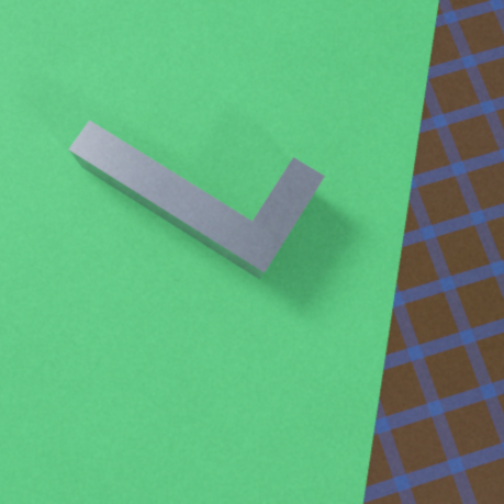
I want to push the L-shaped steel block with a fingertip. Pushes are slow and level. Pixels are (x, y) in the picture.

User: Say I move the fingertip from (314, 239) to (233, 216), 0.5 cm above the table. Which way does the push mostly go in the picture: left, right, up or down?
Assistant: left

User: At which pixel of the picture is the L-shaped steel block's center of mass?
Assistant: (203, 202)

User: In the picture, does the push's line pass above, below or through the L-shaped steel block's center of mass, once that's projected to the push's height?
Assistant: Through it

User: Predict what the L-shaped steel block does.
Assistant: It slides along with almost no turn.
